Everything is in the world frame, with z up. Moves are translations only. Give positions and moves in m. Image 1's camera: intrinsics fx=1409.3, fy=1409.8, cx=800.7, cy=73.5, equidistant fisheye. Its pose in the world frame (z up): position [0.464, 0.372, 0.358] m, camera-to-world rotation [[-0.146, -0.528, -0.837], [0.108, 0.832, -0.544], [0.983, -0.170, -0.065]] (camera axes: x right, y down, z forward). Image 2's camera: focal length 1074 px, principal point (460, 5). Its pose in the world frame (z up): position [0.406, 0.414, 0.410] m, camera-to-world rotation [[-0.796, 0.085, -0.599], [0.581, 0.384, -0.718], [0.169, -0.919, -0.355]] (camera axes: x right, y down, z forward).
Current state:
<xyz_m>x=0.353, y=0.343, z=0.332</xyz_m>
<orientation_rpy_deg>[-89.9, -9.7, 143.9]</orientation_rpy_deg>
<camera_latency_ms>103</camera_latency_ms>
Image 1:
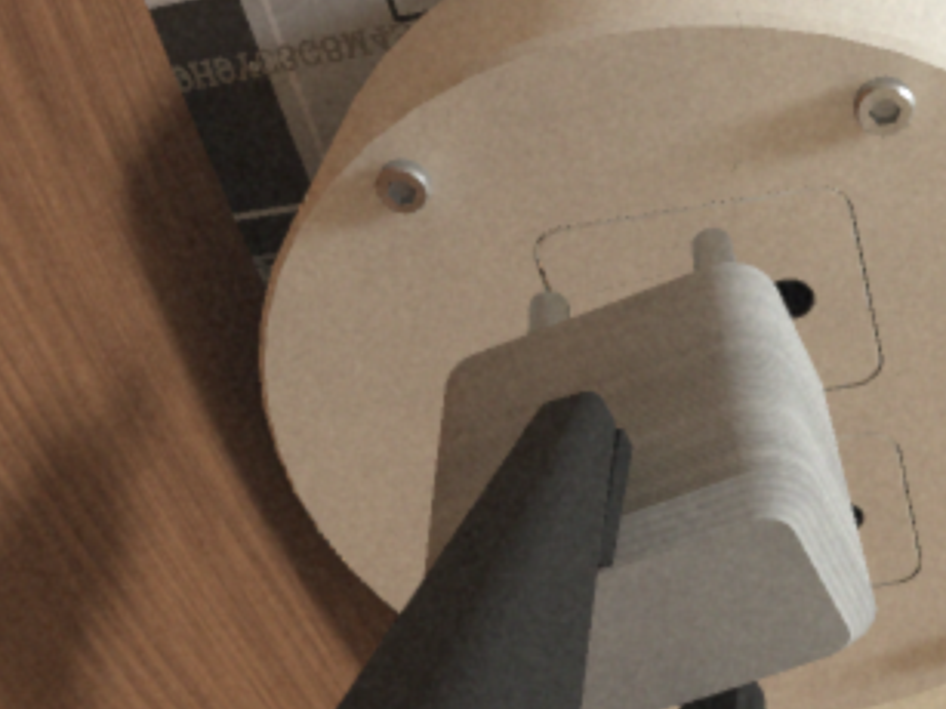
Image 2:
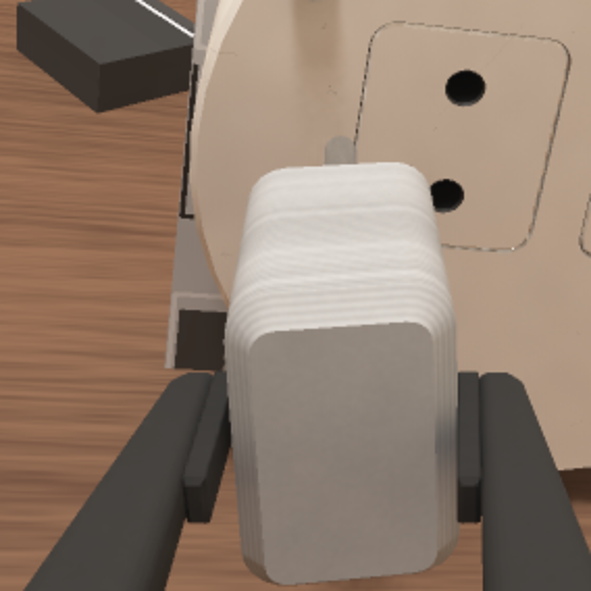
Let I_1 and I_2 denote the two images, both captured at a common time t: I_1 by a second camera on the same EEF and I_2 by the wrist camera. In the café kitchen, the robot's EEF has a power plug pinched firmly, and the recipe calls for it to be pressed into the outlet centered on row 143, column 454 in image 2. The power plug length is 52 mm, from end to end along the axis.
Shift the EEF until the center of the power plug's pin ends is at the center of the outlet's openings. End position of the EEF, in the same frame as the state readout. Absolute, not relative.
x=0.332, y=0.339, z=0.337
